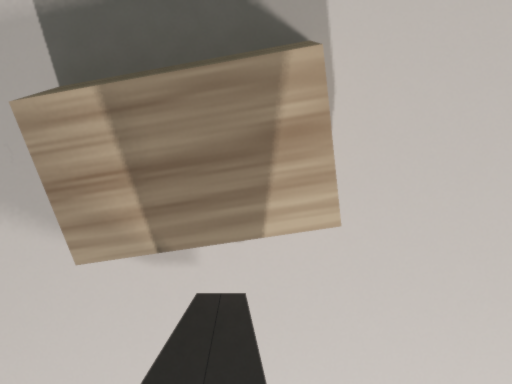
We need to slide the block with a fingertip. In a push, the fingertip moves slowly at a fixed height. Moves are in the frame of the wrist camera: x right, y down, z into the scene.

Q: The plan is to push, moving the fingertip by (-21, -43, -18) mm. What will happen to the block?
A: It slides, and turns clockwise by about 40° (seen from above).
